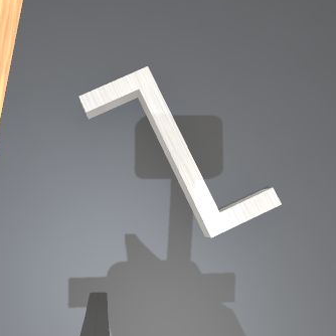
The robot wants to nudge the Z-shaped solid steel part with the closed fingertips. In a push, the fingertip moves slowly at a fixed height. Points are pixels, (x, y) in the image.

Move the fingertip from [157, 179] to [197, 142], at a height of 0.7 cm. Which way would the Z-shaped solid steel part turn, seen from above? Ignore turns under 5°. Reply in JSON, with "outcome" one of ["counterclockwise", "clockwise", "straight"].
{"outcome": "counterclockwise"}
